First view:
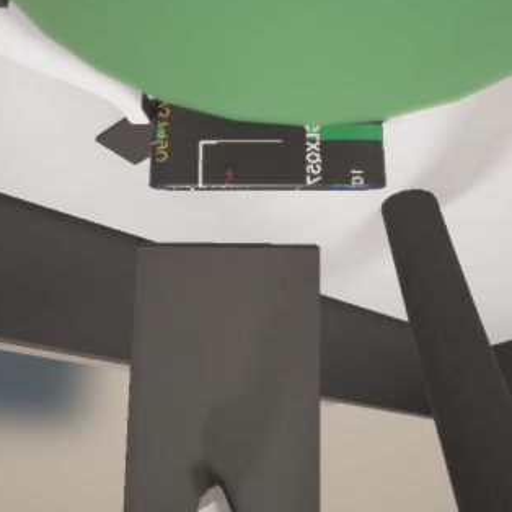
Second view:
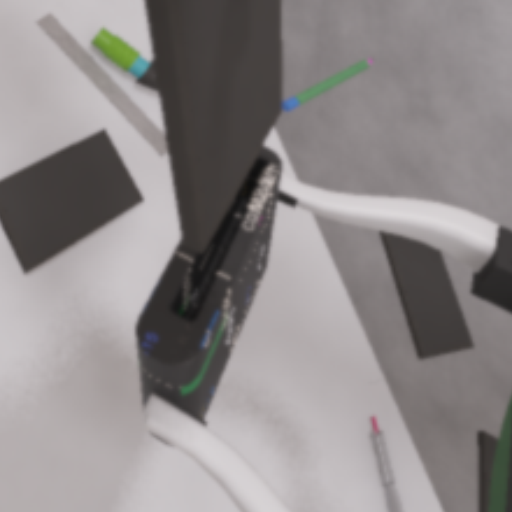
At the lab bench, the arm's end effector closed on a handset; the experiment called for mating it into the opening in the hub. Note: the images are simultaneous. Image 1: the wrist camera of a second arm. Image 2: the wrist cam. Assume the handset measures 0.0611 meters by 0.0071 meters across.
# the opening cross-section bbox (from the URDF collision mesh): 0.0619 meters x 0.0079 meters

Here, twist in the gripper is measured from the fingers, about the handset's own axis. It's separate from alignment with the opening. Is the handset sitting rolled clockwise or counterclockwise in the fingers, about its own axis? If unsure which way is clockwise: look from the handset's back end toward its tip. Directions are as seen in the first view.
Clockwise
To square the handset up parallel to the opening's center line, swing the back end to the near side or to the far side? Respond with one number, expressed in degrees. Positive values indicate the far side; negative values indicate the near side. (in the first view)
-7
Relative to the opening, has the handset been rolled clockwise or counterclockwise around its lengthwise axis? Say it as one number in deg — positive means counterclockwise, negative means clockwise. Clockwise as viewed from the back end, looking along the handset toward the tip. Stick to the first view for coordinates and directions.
-2
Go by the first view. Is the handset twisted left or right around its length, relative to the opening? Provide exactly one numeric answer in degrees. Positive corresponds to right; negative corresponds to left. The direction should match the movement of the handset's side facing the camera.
2
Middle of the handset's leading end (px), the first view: (229, 244)
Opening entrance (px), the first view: (255, 188)
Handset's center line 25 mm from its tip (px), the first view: (227, 321)
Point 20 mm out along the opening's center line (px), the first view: (255, 248)
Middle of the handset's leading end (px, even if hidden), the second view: (237, 170)
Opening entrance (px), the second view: (224, 226)
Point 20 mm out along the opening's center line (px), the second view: (226, 190)
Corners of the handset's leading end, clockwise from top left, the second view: (265, 105), (282, 110), (202, 253), (182, 244)
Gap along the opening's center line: 18.6 mm
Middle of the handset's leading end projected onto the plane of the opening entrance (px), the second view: (234, 204)
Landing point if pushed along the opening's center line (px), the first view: (229, 188)
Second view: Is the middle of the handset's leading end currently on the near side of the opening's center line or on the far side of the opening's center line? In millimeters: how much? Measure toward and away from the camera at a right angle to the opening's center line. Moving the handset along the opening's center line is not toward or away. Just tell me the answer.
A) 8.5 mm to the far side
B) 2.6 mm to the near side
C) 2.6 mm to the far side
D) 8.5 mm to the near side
A
